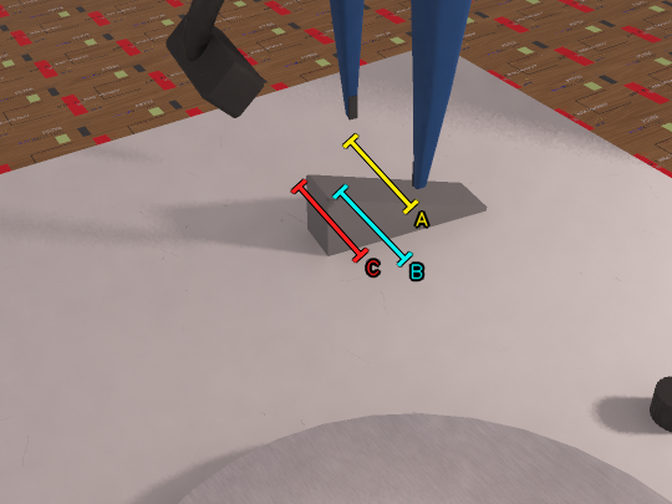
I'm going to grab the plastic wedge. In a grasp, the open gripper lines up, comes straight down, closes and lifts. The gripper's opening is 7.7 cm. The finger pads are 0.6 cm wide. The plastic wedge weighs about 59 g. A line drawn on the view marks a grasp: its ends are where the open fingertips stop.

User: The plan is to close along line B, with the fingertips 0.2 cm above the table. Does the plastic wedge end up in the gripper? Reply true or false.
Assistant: true
